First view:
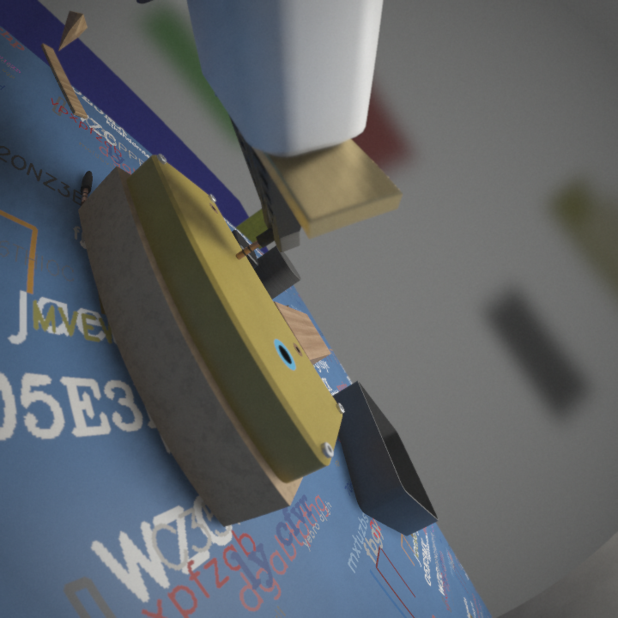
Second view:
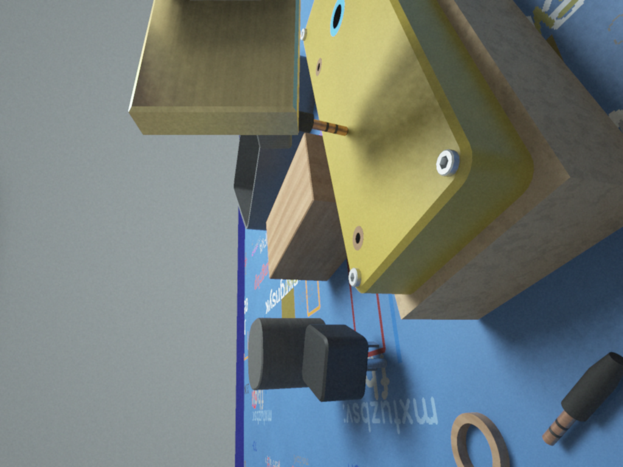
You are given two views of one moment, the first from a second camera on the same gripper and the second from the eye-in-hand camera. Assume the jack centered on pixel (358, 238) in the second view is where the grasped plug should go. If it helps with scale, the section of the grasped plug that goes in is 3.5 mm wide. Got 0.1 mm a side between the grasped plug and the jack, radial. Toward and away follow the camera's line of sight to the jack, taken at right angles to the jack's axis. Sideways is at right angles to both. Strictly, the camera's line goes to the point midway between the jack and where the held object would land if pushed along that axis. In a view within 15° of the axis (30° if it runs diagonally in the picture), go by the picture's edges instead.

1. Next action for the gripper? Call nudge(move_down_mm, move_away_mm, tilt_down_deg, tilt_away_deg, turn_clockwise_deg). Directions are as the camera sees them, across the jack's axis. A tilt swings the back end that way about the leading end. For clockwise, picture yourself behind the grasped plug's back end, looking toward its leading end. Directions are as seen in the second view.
nudge(36.0, -21.6, 3, -2, 0)
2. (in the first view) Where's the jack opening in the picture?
(213, 208)
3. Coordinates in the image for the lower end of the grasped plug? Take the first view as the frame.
(237, 257)
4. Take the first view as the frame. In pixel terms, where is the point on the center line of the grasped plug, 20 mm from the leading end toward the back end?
(269, 236)
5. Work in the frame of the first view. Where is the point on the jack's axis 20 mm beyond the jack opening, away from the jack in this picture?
(240, 188)
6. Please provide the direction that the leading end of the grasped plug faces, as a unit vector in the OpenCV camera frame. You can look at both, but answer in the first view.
[-0.85, 0.50, 0.15]
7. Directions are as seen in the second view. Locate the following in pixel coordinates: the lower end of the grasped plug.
(346, 131)
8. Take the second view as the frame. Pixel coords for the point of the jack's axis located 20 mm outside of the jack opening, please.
(300, 233)
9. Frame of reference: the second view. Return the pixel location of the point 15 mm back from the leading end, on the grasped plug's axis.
(308, 123)
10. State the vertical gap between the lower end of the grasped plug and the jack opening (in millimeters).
0.2 mm
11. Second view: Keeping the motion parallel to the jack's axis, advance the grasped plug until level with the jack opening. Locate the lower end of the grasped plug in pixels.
(347, 131)
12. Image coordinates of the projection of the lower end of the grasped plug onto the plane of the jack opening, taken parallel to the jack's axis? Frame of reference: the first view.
(236, 257)
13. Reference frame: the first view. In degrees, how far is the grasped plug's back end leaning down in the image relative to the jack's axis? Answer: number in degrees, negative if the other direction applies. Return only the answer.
2
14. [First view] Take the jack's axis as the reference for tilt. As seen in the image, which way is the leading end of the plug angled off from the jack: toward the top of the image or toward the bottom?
top
